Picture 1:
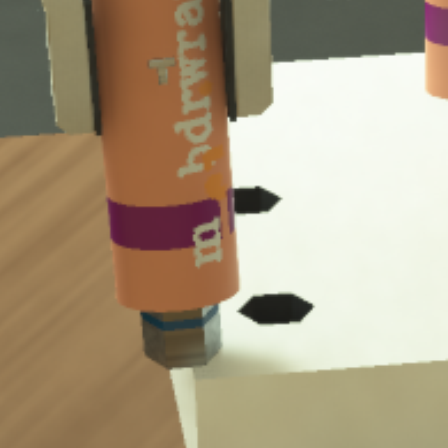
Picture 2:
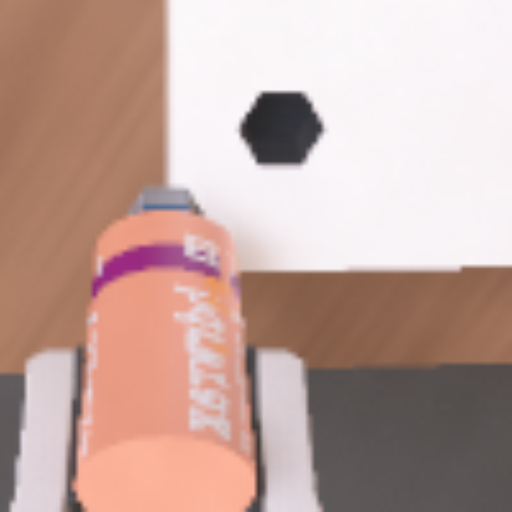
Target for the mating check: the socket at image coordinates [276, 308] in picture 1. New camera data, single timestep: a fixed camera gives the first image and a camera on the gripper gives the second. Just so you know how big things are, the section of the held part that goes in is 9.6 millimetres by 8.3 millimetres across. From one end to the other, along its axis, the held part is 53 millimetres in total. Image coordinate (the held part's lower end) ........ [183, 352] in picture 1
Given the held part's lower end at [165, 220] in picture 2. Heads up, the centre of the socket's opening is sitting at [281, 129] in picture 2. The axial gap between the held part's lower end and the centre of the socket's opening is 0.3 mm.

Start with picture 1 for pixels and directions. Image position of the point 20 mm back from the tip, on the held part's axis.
[171, 204]
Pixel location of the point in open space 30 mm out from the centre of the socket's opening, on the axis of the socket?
[269, 86]
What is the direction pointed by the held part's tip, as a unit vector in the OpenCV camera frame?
[0.05, 0.86, 0.50]
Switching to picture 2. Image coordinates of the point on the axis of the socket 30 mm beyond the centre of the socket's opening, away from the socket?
[314, 247]
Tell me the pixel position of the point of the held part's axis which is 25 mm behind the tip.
[165, 327]
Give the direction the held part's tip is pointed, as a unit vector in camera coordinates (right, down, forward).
[0.00, -0.39, 0.92]
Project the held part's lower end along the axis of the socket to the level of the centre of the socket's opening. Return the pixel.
[165, 219]
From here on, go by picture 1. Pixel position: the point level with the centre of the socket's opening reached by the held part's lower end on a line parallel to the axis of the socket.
[183, 355]
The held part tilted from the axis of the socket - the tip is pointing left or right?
right
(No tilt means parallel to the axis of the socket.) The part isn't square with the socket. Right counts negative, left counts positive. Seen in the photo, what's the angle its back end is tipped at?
2.0°
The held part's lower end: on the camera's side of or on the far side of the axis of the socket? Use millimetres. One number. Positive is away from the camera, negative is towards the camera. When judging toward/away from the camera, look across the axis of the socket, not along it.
-11.8
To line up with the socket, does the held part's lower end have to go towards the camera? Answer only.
no
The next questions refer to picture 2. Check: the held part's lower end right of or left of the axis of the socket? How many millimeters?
left, 14.4 mm
